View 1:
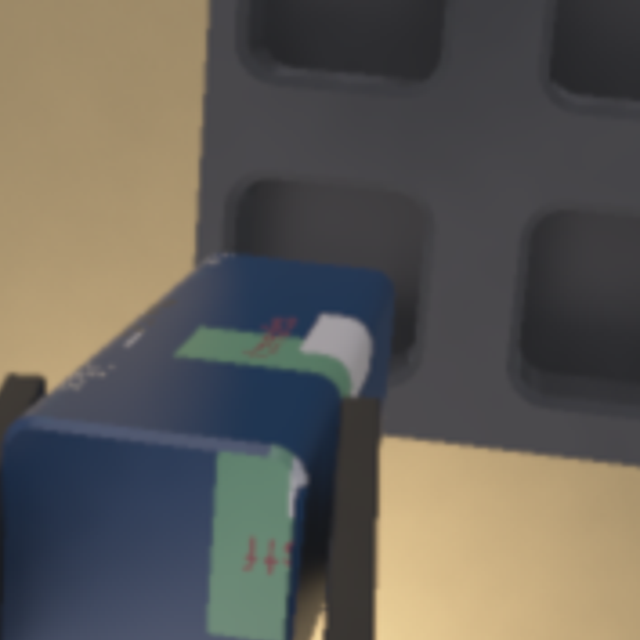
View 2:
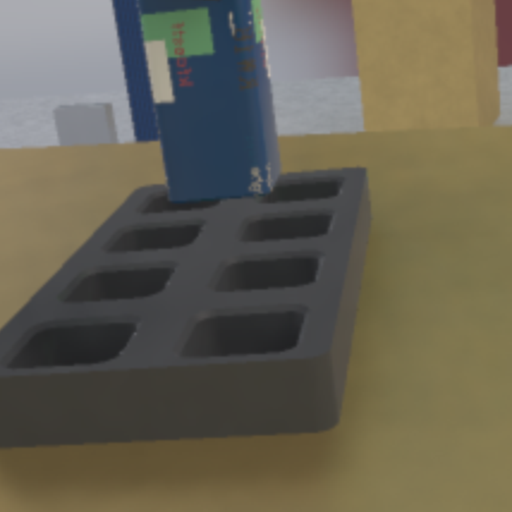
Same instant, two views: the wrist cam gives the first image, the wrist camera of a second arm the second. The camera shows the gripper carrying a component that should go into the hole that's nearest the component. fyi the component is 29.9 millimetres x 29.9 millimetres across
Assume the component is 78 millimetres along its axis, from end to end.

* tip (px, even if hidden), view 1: (292, 354)
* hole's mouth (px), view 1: (323, 280)
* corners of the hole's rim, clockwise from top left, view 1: (236, 177), (427, 196), (410, 383), (224, 361)
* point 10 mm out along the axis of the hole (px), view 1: (314, 293)
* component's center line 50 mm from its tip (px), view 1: (213, 474)
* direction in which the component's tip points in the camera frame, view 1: [0.12, -0.19, 0.97]
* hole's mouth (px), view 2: (243, 329)
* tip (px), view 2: (227, 186)
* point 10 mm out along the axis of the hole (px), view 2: (238, 299)
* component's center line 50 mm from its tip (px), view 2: (203, 15)
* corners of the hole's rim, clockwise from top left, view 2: (198, 311), (305, 304), (293, 349), (174, 356)
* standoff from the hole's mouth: 44.7 mm
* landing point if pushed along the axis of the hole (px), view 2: (247, 326)
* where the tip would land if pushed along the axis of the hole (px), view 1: (337, 287)
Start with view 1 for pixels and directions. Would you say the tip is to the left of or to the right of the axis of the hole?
right
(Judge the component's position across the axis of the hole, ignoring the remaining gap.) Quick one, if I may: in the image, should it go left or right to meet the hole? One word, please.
left
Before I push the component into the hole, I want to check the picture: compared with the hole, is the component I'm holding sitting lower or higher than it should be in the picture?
lower
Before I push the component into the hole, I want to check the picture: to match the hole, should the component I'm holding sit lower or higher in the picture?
higher
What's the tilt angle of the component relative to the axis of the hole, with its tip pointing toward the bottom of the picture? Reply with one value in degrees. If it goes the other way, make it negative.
0.0
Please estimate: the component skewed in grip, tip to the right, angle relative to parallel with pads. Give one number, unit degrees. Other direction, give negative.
7.1
